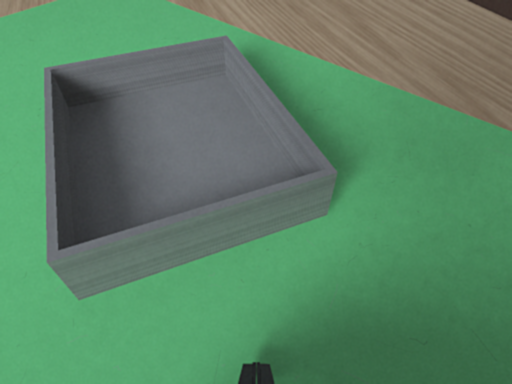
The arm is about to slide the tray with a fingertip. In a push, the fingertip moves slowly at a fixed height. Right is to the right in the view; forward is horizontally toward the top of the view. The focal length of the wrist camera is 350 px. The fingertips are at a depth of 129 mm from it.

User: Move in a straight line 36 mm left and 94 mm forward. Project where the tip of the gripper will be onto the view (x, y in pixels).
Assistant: (190, 184)

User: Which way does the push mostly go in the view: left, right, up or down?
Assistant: up

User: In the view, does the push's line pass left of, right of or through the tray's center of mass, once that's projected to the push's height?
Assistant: Through it

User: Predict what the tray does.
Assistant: It slides along with almost no turn.

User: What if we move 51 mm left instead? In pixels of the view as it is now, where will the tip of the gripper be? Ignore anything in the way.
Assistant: (117, 371)

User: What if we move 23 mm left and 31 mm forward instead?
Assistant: (202, 292)

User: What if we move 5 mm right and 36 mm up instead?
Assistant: (274, 335)

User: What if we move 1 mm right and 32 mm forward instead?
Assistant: (259, 291)
